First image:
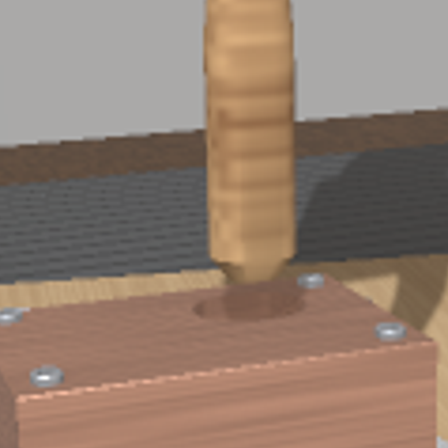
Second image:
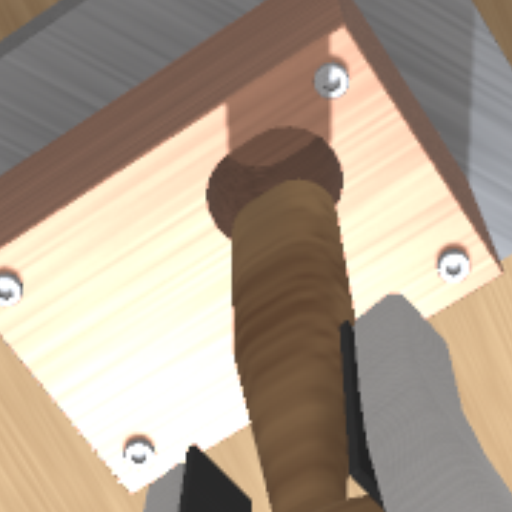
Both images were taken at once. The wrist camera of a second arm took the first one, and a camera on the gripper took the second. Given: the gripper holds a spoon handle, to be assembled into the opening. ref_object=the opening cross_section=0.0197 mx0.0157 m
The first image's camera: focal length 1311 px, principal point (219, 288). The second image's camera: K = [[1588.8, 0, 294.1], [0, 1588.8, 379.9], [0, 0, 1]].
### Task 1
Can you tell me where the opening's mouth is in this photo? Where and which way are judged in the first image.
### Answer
(249, 306)

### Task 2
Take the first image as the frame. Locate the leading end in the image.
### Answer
(253, 276)

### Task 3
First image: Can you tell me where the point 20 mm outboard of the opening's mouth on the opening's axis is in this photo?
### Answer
(247, 190)

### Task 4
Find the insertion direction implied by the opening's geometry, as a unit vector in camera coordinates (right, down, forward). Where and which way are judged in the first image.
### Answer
[0.02, 0.96, 0.27]

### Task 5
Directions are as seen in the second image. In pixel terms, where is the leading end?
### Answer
(283, 214)

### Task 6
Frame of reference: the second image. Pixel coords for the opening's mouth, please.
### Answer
(274, 188)

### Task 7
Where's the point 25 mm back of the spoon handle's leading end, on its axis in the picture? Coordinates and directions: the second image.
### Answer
(290, 288)

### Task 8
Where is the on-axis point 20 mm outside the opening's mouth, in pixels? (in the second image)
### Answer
(278, 243)

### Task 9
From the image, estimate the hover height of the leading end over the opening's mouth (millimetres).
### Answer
5.7

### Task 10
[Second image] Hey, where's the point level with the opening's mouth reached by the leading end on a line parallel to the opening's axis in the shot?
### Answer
(282, 200)

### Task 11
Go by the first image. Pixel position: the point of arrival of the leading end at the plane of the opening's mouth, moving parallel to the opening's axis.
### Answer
(253, 309)

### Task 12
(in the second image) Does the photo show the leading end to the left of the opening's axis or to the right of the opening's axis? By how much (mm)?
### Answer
0.9 mm right

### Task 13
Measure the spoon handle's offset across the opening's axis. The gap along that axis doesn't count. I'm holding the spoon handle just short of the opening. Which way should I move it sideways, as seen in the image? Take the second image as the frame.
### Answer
Left.

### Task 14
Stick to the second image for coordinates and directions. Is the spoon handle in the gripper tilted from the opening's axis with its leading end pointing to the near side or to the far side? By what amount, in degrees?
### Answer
0.0°

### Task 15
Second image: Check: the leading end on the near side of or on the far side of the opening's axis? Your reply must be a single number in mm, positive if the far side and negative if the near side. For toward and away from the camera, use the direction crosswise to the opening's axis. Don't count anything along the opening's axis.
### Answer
+1.7

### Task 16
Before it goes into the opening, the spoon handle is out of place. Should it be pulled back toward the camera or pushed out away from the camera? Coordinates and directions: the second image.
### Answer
Pulled back

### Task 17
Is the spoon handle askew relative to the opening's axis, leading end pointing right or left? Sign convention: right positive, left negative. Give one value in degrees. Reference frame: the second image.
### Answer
0.0

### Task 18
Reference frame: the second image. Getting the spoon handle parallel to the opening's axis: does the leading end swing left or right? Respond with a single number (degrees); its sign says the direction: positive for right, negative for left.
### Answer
0.0

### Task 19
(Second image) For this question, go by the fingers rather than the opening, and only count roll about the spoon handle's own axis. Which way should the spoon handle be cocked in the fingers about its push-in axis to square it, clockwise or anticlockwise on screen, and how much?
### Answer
anticlockwise, 8.2°
